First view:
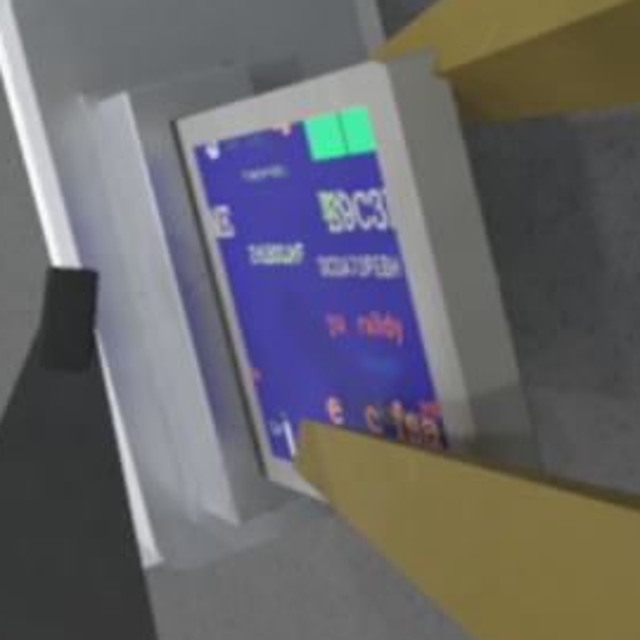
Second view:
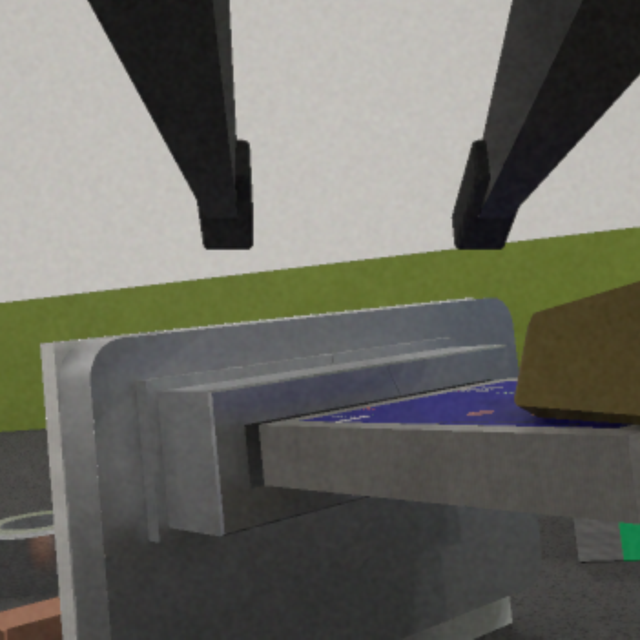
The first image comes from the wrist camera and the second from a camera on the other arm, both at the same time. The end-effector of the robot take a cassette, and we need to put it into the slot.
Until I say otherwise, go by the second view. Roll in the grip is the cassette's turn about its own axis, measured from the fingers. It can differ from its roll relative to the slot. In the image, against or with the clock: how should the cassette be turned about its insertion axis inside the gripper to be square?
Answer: with the clock

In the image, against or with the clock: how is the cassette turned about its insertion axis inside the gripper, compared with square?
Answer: against the clock
